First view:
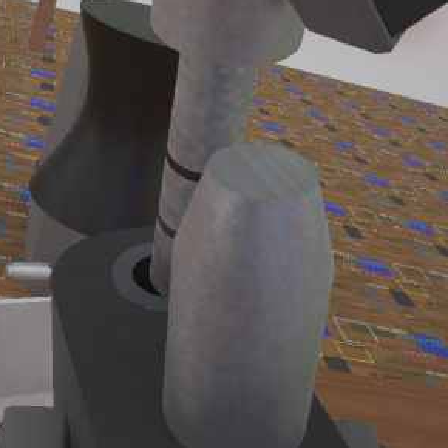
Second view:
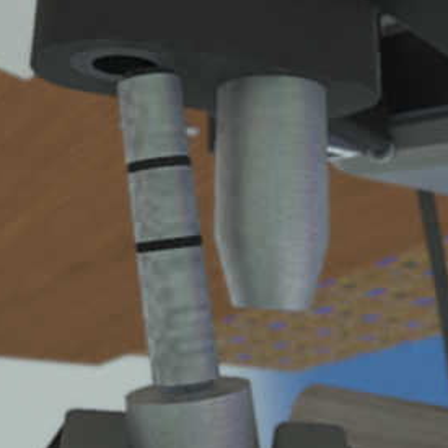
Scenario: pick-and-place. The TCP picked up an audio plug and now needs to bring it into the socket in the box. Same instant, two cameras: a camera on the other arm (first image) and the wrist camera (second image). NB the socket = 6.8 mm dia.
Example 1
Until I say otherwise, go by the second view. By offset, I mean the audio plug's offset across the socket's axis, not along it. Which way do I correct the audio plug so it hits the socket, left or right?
left
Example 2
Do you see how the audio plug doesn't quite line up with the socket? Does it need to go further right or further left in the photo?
It needs to go further left.
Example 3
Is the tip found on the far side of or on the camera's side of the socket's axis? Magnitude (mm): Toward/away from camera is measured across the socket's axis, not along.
0.0 mm
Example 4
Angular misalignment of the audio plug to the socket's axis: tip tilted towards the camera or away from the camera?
Towards
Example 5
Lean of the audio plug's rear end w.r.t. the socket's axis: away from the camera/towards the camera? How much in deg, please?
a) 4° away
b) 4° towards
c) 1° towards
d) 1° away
a
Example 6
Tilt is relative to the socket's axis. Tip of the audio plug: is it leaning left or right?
Left.
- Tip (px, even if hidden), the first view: (180, 282)
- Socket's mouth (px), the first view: (165, 274)
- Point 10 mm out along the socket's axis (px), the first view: (170, 192)
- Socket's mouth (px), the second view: (124, 65)
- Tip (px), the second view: (147, 72)
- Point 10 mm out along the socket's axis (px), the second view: (118, 163)
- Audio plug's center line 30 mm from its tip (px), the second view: (187, 389)
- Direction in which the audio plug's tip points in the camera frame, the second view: [-0.12, -0.96, 0.24]
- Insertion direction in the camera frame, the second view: [0.05, -0.95, 0.31]
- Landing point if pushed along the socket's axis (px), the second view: (147, 67)
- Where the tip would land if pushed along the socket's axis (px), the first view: (179, 287)
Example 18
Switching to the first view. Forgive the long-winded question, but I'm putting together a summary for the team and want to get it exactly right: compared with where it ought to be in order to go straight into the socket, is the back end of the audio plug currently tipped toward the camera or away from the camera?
Toward
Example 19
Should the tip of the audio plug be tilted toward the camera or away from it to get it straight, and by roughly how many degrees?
Toward the camera, 10°
